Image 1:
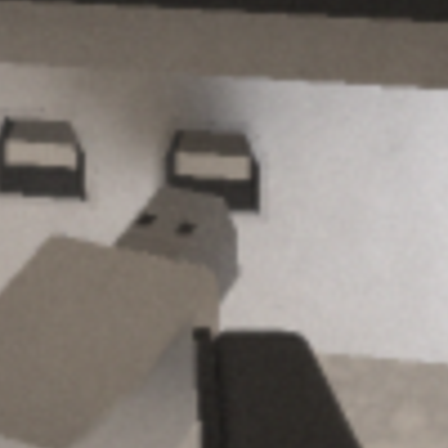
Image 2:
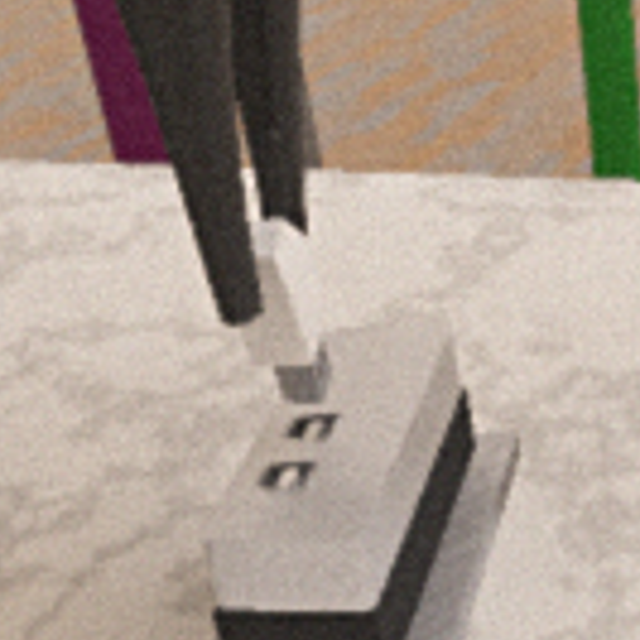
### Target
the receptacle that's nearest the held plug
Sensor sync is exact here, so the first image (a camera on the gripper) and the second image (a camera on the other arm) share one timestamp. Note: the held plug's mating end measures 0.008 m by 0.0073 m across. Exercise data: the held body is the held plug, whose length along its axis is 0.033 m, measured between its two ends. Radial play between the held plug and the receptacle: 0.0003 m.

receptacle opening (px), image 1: [211, 170]
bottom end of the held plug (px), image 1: [194, 227]
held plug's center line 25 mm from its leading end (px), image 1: [59, 406]
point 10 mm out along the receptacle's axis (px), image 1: [197, 230]
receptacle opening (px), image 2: [311, 427]
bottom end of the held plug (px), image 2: [307, 388]
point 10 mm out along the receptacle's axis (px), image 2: [301, 377]
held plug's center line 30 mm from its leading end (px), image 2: [263, 253]
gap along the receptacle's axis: 0.79 cm
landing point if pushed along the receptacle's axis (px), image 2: [316, 428]
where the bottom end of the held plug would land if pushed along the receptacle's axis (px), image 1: [206, 180]
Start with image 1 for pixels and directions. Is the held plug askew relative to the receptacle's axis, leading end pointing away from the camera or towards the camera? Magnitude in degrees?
towards, 5°
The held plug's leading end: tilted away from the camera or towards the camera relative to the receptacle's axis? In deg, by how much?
towards, 5°
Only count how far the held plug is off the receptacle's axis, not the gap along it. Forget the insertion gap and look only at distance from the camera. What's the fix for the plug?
Move it toward the camera.
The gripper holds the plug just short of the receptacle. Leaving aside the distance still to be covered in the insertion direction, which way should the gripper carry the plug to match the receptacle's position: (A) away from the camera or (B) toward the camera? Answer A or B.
B
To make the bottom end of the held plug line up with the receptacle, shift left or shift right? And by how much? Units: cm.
right, 0.03 cm
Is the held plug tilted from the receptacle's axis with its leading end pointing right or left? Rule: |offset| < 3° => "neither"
right
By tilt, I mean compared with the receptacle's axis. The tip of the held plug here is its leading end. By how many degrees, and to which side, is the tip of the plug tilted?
15° to the right
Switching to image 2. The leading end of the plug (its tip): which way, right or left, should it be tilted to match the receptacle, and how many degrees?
Left, 4°
